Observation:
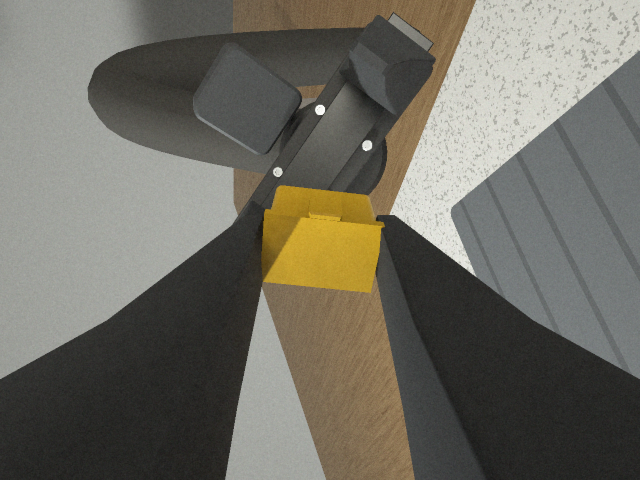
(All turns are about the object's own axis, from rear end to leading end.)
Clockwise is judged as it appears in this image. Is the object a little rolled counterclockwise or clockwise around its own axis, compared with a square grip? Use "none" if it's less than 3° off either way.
Clockwise
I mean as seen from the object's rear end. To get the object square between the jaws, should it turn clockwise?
No
